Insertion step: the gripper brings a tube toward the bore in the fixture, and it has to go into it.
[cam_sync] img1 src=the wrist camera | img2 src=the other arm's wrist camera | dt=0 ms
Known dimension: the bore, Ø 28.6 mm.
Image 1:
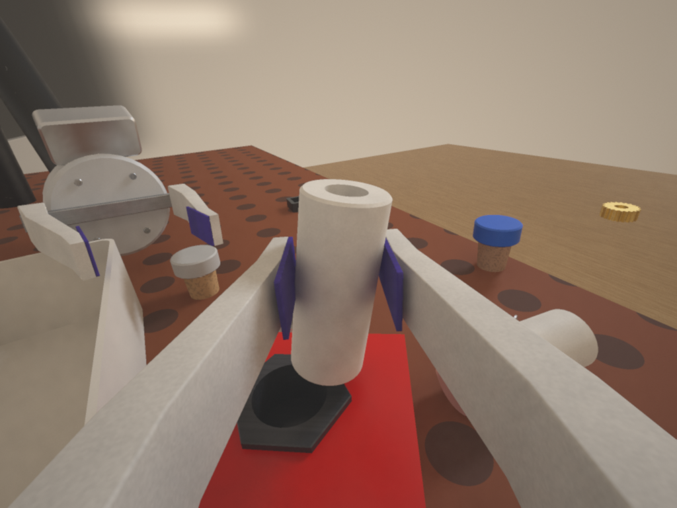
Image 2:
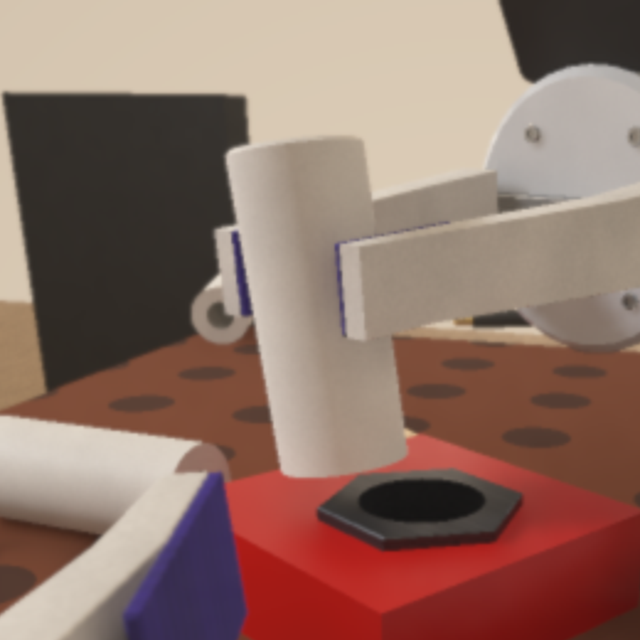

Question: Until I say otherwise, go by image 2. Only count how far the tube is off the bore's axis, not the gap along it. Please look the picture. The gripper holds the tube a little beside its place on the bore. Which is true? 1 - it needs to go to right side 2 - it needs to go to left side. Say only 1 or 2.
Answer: 1

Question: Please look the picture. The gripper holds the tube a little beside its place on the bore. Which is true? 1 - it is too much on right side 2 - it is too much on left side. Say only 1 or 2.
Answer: 2

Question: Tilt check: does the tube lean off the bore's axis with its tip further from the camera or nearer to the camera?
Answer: nearer

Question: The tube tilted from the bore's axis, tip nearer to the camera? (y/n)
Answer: yes

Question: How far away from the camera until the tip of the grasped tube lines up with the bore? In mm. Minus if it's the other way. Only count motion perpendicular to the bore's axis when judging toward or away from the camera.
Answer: -4.0

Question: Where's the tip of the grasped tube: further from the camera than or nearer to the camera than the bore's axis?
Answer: further

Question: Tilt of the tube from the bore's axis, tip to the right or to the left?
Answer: right
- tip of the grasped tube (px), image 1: [327, 356]
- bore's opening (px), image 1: [289, 392]
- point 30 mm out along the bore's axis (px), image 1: [278, 330]
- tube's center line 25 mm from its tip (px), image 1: [333, 304]
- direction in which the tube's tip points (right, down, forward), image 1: [-0.10, 0.89, 0.44]
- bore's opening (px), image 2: [422, 499]
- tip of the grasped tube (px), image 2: [345, 461]
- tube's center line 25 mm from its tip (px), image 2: [327, 349]
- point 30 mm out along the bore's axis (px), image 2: [421, 367]
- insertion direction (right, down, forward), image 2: [-0.01, 0.93, 0.37]
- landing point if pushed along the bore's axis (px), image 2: [346, 494]
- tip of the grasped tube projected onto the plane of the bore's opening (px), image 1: [328, 371]
